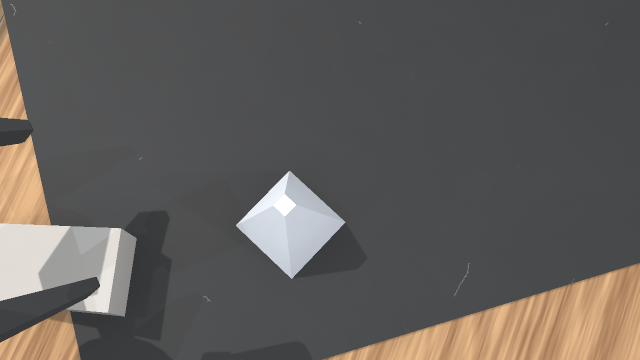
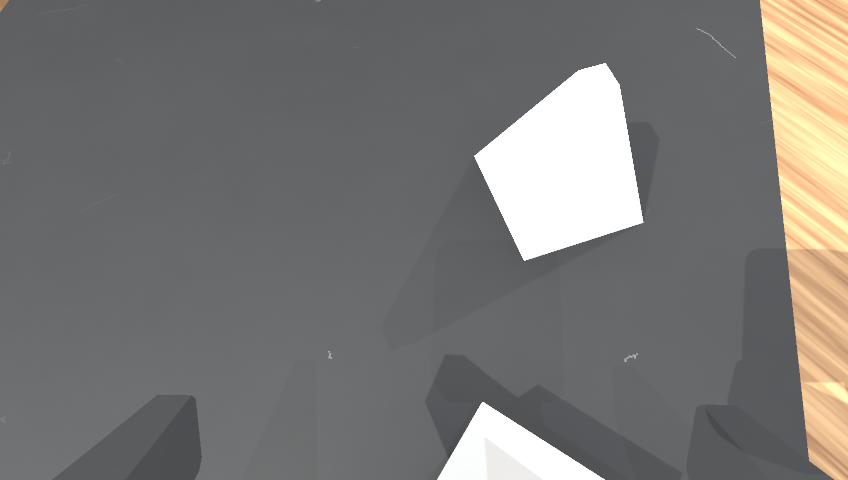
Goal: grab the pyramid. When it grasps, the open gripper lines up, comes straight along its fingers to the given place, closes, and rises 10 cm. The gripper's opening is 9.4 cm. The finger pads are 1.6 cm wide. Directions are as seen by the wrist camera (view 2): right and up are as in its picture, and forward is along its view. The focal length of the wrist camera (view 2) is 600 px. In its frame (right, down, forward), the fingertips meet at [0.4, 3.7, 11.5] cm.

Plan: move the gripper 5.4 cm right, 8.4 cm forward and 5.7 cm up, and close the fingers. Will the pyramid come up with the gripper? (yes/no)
no
